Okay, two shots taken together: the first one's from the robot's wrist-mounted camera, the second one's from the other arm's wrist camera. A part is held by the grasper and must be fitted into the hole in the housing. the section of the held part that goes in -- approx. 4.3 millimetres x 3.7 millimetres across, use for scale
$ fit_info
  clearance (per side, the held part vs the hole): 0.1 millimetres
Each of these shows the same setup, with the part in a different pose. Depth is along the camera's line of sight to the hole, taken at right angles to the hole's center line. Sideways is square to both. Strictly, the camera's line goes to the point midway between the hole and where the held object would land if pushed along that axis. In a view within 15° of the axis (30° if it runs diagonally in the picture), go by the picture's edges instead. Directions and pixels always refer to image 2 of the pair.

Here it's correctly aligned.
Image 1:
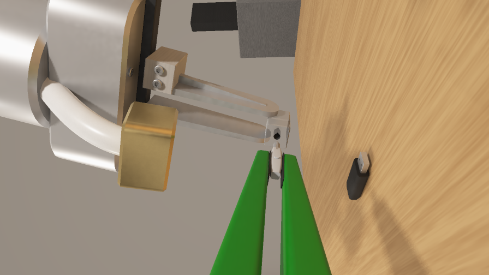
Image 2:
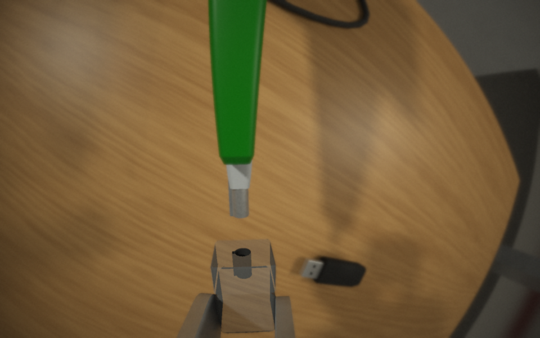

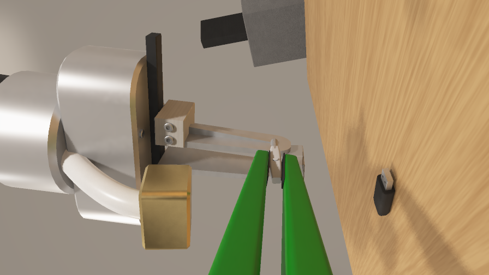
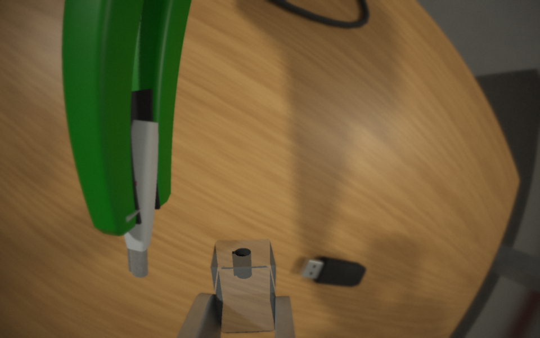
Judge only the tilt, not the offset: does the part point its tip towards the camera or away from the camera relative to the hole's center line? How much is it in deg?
Towards, 1 deg
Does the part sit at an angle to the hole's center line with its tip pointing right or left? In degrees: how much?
Left, 11 deg
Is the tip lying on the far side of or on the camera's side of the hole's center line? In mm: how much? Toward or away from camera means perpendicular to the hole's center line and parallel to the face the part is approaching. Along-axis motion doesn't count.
Camera's side, 4.3 mm
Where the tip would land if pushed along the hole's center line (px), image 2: (140, 275)

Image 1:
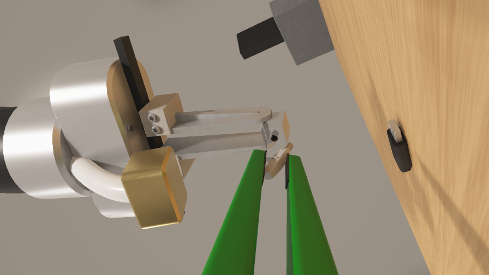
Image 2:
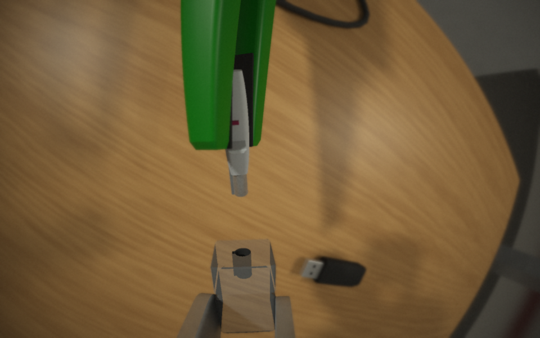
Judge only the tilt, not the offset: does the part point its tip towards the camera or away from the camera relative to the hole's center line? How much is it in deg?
Away, 18 deg
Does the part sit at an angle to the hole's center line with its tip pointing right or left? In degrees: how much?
Right, 3 deg
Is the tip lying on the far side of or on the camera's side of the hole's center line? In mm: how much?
Far side, 10.0 mm
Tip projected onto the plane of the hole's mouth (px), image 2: (242, 233)
